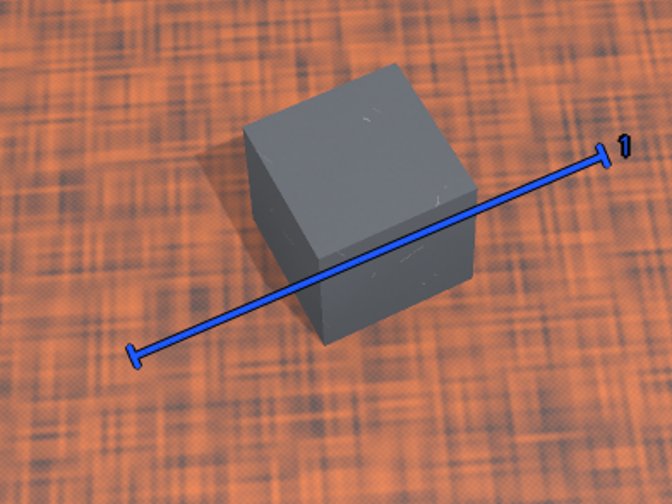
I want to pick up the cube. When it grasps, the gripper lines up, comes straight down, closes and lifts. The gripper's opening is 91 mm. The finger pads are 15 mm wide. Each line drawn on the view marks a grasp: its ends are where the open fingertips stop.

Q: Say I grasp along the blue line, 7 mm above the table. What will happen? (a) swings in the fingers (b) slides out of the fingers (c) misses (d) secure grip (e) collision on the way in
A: d
